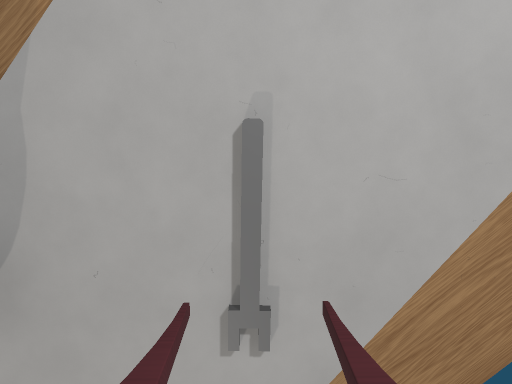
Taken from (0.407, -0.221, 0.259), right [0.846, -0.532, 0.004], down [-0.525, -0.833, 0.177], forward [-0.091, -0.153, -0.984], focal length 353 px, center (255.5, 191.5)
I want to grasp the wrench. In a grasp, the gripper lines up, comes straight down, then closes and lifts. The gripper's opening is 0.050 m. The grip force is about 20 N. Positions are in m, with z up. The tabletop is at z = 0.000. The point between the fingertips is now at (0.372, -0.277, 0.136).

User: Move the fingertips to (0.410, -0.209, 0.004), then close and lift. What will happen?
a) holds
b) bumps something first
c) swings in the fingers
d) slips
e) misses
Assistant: e
